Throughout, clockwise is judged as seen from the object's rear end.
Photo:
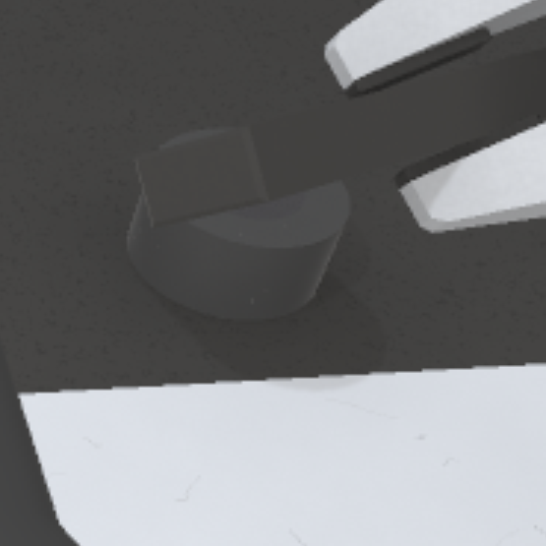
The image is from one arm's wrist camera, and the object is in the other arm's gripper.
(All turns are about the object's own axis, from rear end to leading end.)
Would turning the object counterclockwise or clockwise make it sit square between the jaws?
clockwise

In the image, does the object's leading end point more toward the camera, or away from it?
toward

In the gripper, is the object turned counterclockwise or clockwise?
counterclockwise
